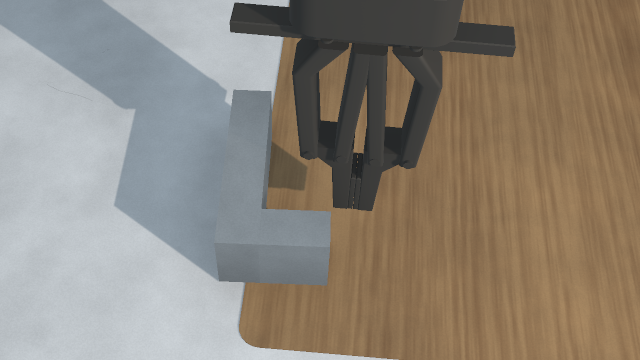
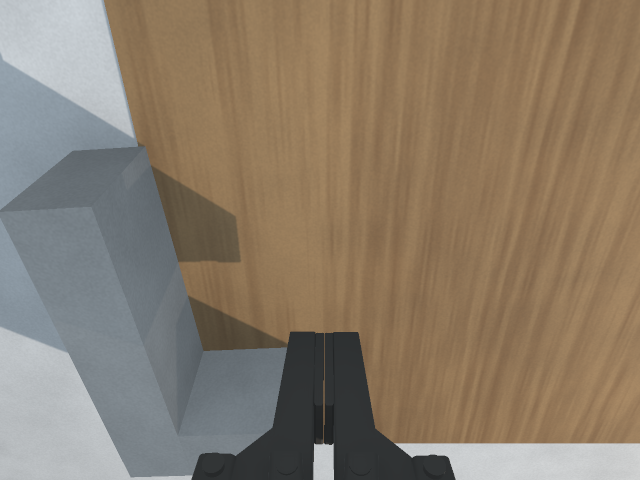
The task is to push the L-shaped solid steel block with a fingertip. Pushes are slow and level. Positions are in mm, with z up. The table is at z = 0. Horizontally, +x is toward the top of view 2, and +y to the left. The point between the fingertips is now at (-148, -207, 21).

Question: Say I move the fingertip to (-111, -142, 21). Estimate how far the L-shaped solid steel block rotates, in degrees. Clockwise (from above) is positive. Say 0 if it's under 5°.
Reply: -26

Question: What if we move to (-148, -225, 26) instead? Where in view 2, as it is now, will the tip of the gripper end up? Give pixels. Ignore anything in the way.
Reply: (387, 364)

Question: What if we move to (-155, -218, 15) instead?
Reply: (360, 355)
